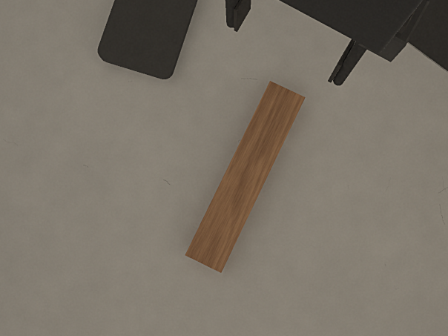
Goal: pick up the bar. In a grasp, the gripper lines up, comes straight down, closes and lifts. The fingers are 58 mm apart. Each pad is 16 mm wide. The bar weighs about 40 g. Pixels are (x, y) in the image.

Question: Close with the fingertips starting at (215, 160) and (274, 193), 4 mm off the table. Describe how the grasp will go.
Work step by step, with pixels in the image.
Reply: Way in: clear.
The fingers overlap it by 8 mm from their tips.
Width at the pads: 34 mm
Once gripped, the pads press on it head-on.
Weight: about 40 g
Center of mass: (246, 175), 1 mm horizontally from the middle of where it's gripped
The pads can hold that.
Answer: It's held firmly, and lifts cleanly.
